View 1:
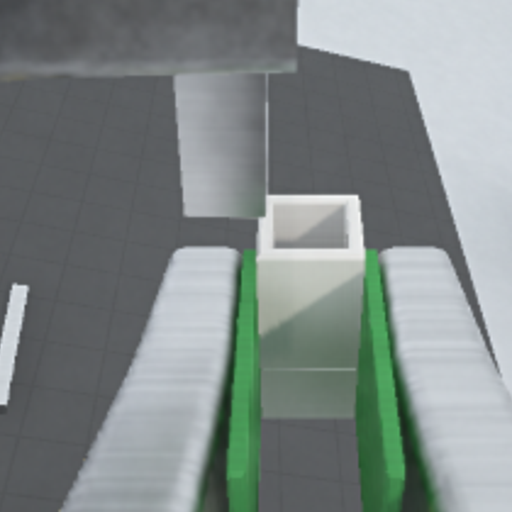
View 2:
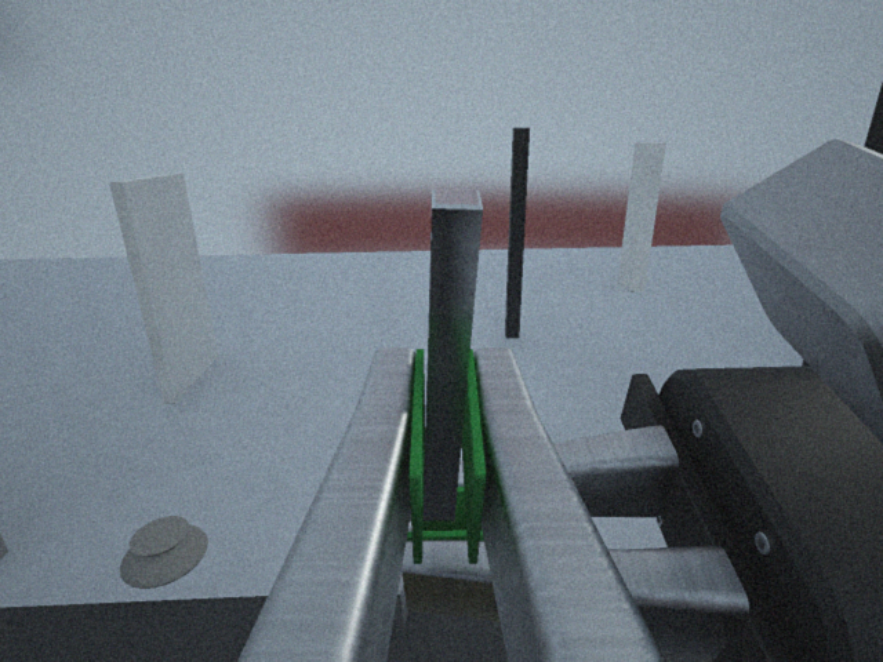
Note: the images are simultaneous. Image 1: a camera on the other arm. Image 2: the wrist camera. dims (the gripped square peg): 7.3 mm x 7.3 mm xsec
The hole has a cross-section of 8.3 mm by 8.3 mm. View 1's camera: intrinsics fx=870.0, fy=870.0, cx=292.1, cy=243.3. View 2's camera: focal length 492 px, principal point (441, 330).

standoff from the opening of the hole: 11.5 mm
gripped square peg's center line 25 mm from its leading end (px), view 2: (442, 435)
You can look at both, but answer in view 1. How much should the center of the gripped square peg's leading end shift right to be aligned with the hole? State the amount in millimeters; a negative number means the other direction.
8.3
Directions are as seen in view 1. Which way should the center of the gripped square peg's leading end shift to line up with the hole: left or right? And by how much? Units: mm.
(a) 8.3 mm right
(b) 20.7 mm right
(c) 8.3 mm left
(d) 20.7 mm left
a
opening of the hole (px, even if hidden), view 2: (396, 507)
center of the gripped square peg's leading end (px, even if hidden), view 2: (438, 508)
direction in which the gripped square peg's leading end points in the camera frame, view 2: [-0.04, 0.81, 0.58]
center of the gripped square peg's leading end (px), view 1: (227, 196)
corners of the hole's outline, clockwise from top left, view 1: (273, 201), (345, 201), (349, 246), (271, 246)
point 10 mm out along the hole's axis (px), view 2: (394, 483)
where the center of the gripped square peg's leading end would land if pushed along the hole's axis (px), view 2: (438, 535)
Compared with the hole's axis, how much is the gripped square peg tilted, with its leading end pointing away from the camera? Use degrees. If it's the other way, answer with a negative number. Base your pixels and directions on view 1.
2
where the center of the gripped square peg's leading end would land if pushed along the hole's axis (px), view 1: (233, 288)
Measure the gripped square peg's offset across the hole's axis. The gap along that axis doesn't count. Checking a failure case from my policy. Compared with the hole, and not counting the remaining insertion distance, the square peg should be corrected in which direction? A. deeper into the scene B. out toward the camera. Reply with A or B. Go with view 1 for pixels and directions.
A
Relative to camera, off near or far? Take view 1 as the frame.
Near
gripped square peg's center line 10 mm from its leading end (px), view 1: (224, 103)
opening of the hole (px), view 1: (309, 223)
